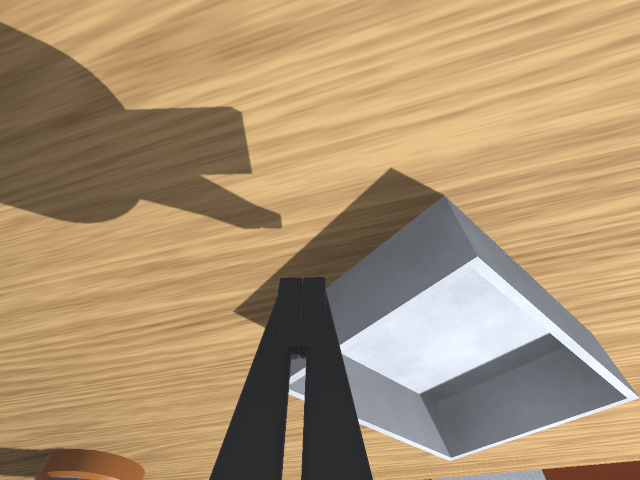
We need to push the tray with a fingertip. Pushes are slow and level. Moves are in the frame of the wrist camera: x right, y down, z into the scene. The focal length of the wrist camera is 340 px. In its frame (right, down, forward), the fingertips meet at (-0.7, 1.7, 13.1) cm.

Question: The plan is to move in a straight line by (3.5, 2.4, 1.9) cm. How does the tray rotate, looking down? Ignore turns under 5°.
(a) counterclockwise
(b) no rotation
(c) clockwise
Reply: b
